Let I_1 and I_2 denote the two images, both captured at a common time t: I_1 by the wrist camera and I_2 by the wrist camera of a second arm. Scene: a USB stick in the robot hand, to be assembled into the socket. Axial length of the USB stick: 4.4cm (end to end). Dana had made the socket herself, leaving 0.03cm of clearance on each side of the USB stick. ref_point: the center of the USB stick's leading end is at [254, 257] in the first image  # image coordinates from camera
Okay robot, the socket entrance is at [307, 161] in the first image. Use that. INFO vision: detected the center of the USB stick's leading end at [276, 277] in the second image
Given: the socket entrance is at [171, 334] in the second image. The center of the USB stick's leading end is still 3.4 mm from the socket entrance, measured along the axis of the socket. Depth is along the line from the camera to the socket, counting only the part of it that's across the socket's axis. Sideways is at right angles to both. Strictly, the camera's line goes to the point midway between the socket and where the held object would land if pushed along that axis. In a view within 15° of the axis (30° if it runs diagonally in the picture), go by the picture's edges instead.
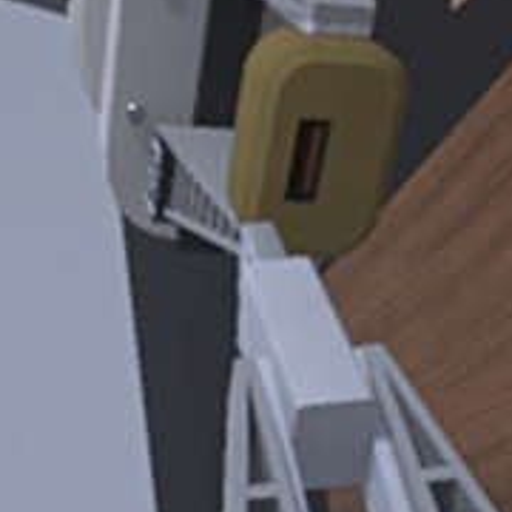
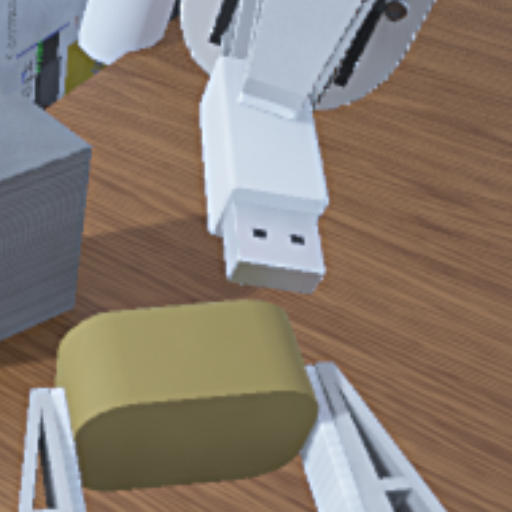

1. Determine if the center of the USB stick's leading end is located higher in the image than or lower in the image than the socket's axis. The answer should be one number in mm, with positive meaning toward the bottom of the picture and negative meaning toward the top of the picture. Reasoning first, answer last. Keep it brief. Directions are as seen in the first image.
Tip at [254, 257], socket at [307, 161]
Gap along the axis ≈ 3.4 mm
Pushed straight in, it lands at [251, 249]
Its miss has a component of 88.2 px toward the bottom of the picture
Scale that way ≈ 6.51 px/mm
Offset = 88.2 / 6.51 = 13.5 mm
Answer: +13.5
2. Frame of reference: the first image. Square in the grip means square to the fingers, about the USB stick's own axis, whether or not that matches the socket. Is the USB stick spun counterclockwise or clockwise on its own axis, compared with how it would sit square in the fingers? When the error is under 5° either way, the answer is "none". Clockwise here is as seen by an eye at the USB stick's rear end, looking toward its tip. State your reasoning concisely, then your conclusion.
Across its tip, its midline runs from [240, 258] to [269, 255]
Square in the fingers, that would run from [240, 258] to [269, 255]
So it's rolled about 0°
Answer: none
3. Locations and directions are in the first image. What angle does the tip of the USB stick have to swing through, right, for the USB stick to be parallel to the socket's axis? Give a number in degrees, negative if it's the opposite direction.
+3
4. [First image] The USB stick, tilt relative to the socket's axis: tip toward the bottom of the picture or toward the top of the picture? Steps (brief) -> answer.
Tip at [254, 257]
30 mm back along its center line: [302, 377]
If it were straight, that would be at [296, 340]
The difference has a component of 38.8 px toward the bottom of the picture
At about 7.08 px/mm, that's 38.8 / 7.08 = 5.5 mm
Its rear end leans asin(5.5 / 30) = 11° that way, so its tip points toward the top of the picture
Answer: up
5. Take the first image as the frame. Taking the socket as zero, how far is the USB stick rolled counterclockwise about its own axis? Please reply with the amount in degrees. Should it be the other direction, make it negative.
+9
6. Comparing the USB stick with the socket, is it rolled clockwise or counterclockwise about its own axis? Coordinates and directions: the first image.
counterclockwise
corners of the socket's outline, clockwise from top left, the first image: [299, 117], [333, 119], [315, 204], [282, 201]
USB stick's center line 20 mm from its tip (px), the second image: [263, 182]
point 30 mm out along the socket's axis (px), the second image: [132, 184]
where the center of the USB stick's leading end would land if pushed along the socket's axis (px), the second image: [282, 296]
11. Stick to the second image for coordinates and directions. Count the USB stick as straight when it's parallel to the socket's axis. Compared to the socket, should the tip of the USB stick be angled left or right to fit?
Right.
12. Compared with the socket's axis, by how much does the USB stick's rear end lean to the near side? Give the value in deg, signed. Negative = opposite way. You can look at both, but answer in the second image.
-7
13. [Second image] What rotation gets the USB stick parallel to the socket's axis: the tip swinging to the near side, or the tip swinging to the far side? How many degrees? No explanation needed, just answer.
far side, 7°
